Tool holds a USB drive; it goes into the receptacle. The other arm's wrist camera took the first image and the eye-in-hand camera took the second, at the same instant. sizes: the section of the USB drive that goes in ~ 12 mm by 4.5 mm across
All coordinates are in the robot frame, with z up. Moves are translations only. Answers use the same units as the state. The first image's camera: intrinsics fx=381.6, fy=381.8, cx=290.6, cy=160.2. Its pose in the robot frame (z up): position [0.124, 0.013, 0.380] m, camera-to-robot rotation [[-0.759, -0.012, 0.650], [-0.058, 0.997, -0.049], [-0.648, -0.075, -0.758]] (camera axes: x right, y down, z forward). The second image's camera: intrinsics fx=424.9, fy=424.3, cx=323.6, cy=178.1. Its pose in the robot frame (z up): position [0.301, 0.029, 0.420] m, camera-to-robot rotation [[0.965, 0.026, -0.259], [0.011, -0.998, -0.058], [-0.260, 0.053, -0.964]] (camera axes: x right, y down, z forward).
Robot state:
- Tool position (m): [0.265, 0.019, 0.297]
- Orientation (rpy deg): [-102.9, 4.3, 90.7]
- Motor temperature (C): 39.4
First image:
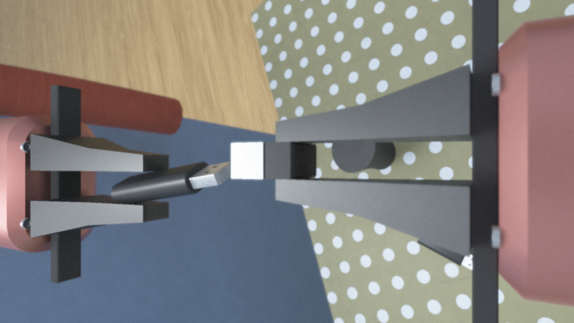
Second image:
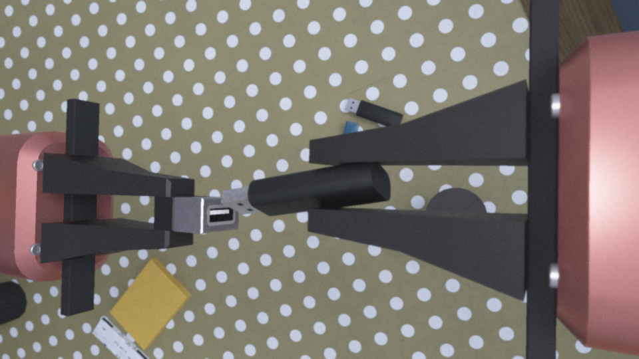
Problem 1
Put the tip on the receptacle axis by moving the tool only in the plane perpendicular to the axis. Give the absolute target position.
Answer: [0.266, 0.014, 0.295]
